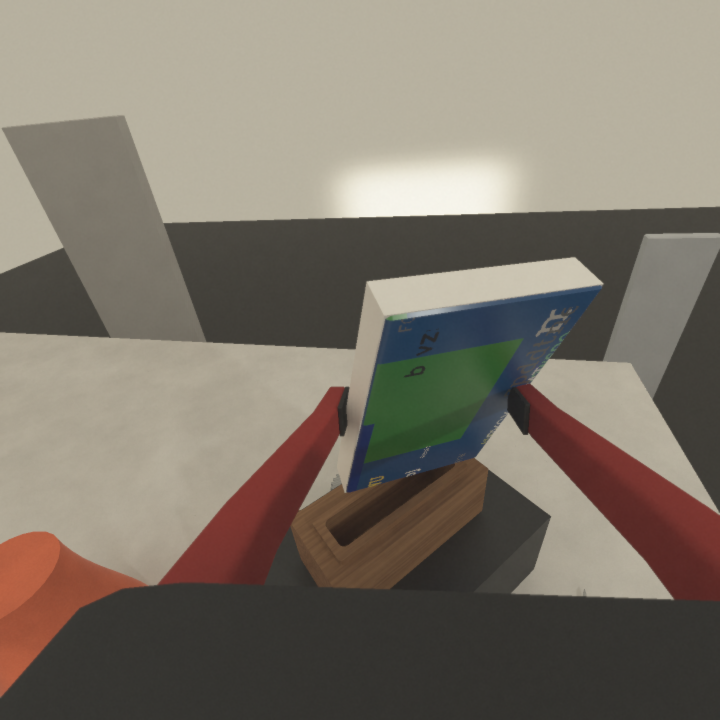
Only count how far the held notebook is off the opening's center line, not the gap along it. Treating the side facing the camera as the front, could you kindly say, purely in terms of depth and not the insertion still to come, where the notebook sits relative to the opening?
Behind it
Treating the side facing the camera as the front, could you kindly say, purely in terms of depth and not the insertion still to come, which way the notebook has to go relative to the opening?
Toward the front
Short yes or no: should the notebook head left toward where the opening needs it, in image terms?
Yes
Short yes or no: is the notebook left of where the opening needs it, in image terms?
No
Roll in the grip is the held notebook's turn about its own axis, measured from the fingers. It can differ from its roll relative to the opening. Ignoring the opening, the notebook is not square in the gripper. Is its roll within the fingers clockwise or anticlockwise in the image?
Anticlockwise
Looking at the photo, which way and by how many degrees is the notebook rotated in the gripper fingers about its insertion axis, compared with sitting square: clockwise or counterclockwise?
counterclockwise, 21.1°
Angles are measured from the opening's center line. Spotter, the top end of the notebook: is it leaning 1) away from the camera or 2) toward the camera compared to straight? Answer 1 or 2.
2
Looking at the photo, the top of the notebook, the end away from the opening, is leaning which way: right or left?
right
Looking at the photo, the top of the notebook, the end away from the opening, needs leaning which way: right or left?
left
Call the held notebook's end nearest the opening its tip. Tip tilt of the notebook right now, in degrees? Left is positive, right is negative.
+12.1°
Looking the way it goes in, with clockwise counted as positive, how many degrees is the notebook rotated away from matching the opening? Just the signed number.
+17.7
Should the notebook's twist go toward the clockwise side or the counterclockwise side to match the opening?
counterclockwise
